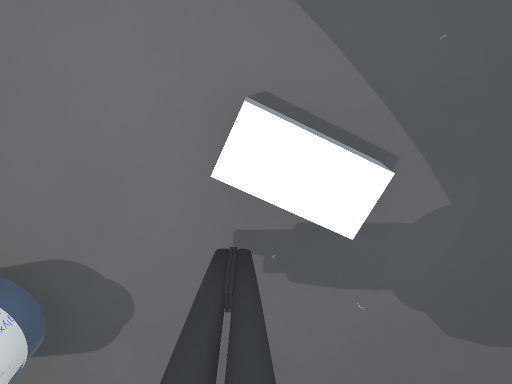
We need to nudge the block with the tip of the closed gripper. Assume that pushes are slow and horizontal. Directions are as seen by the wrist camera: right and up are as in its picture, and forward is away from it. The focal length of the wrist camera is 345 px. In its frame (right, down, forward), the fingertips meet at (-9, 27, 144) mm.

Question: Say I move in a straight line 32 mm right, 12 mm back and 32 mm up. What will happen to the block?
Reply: It slides, and turns counterclockwise by about 25° (seen from above).
